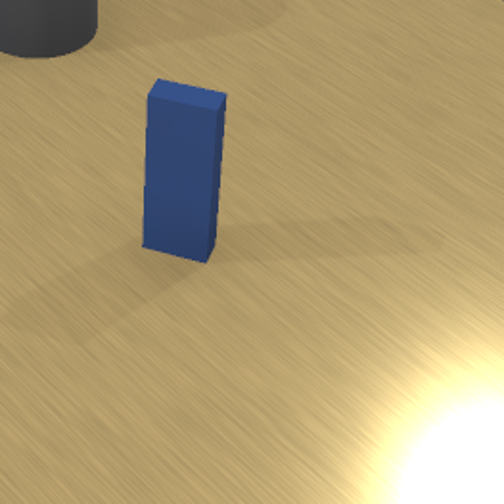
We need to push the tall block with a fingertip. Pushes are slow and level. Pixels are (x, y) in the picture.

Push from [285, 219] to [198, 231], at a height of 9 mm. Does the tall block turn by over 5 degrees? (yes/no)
yes
